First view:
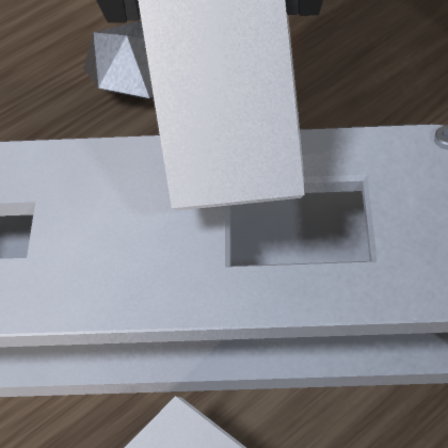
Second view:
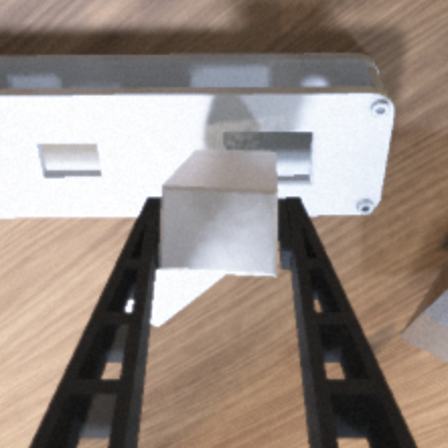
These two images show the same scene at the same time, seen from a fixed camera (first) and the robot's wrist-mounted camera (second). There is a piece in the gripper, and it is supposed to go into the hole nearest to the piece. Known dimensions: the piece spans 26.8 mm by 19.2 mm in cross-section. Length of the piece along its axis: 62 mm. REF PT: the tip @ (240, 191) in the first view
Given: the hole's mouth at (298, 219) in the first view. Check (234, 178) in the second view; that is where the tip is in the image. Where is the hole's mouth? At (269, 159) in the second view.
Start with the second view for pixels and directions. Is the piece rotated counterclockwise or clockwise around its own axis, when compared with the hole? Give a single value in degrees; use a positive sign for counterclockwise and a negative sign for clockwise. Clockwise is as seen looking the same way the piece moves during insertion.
-1
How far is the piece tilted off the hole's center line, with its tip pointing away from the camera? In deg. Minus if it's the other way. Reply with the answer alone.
32
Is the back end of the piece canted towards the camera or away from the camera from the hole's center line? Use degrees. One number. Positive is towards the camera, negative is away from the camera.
32
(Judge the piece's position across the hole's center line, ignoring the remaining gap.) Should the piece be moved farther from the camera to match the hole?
Yes
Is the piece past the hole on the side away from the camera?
No
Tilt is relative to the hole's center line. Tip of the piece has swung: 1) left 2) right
2
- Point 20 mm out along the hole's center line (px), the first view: (298, 156)
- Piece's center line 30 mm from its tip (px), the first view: (221, 46)
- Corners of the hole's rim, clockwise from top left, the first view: (229, 183), (363, 177), (372, 258), (229, 263)
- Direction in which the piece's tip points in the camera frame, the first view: [0.12, 0.91, 0.39]
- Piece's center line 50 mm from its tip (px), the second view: (222, 217)
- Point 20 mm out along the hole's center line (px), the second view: (273, 201)
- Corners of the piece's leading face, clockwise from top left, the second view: (198, 151), (273, 153), (272, 207), (196, 203)
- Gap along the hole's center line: 10 mm
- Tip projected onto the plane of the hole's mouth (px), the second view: (234, 159)
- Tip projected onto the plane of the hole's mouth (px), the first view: (242, 220)
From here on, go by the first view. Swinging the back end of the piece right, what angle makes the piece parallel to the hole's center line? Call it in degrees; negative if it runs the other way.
4
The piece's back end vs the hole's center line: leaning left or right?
Left
